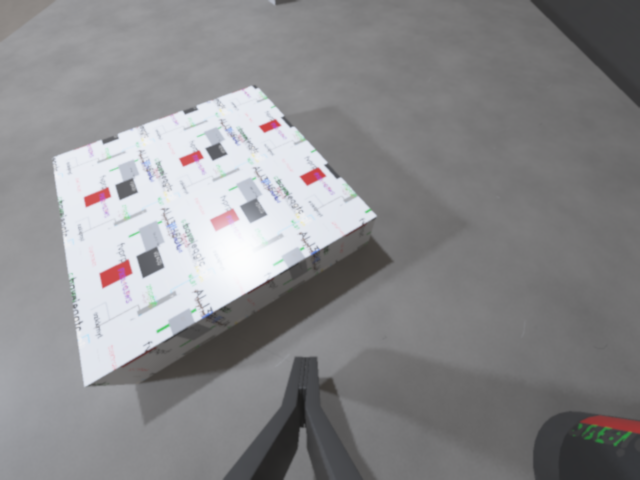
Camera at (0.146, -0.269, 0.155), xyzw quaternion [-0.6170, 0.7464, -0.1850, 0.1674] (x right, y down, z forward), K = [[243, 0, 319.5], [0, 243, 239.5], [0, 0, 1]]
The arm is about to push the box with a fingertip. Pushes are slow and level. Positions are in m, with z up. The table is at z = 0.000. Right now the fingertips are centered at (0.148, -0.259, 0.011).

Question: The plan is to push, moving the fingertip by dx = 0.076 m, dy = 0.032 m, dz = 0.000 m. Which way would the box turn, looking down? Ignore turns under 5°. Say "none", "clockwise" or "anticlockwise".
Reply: none

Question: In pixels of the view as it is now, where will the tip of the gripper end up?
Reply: (240, 254)

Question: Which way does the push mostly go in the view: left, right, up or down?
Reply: up

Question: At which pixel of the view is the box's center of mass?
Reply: (209, 200)
